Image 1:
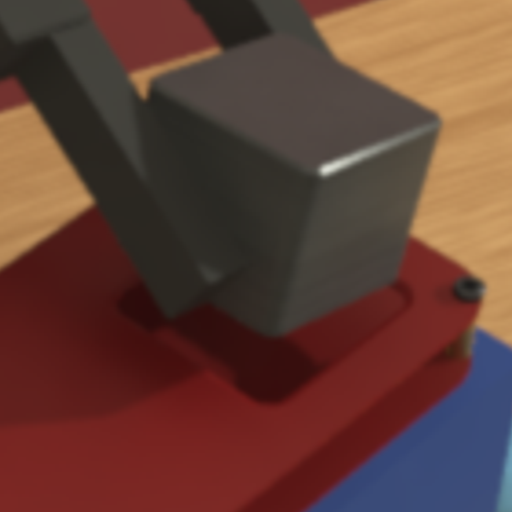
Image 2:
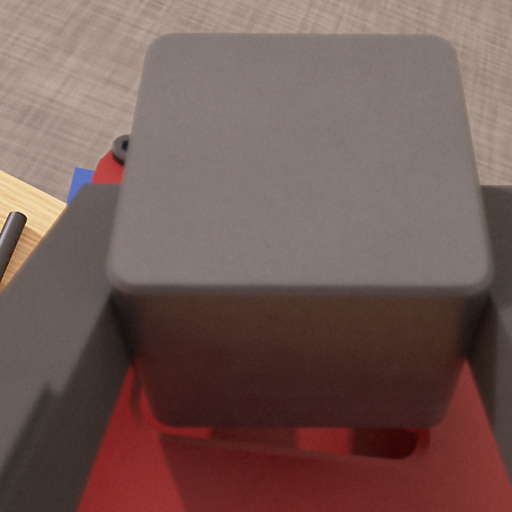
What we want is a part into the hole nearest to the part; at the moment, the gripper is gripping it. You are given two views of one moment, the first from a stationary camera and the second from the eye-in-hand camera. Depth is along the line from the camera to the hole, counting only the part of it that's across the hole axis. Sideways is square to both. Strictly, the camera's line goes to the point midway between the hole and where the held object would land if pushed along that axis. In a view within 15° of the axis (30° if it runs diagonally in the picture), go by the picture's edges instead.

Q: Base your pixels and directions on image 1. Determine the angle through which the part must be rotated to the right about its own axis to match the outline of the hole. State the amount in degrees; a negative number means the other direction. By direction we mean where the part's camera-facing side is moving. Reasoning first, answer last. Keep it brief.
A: Across its leading end, its midline runs from (181, 216) to (335, 309)
Matched to the hole, that would run from (181, 216) to (335, 309)
So it's rolled about 0°
Answer: 0

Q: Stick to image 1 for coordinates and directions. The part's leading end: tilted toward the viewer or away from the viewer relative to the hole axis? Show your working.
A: If it were straight, the part would be seen about 48° from end-on
It's seen about 61° from end-on
Its top leans 61 - 48 = 13° away from the viewer, so its leading end points toward the viewer
Answer: toward

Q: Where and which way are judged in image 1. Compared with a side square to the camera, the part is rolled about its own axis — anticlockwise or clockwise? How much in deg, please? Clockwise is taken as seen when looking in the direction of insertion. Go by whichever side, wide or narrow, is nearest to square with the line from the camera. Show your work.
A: Across its leading end, its midline runs from (181, 216) to (335, 309)
Square to the camera, that would run from (156, 238) to (357, 285)
So it's rolled about 33° clockwise
Answer: 33° clockwise

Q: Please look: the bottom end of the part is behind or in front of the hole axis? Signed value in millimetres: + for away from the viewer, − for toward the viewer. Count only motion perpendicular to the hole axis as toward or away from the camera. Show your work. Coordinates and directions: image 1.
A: Image 1: leading end at (256, 262), hole at (260, 298)
Image 2: leading end at (300, 299), hole at (287, 317)
Let g be the gap along the axis, d the offset away from image 1's camera, and s the offset to the right in image 1
s ≈ -1.3 mm
In image 1 it looks 7.1 mm out along the axis: 0.73 g + 0.68 d = 7.1
In image 2 it looks 3.4 mm out along the axis: 0.56 g - 0.73 d + 0.39 s = 3.4
Solving: g = 8.6 mm, d = 1.2 mm
Answer: 1.2

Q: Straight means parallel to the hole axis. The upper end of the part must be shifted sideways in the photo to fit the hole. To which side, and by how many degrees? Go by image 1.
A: Left, 9°

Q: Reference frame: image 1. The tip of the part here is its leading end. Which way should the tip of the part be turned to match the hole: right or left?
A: Right

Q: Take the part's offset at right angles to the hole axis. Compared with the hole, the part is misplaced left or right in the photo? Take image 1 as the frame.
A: Left

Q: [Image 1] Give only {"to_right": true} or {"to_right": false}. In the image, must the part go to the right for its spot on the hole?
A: {"to_right": true}
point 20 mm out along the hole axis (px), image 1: (265, 223)
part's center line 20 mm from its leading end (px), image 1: (278, 173)
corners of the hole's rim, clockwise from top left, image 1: (107, 301), (252, 196), (415, 295), (269, 409)
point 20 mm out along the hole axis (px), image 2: (322, 248)
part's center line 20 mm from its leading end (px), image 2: (300, 222)
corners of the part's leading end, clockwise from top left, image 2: (181, 196), (419, 197), (445, 425), (153, 424)
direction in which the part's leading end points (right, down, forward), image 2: [-0.01, 0.64, 0.77]
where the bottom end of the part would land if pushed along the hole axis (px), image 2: (286, 326)
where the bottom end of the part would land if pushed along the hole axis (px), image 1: (254, 293)
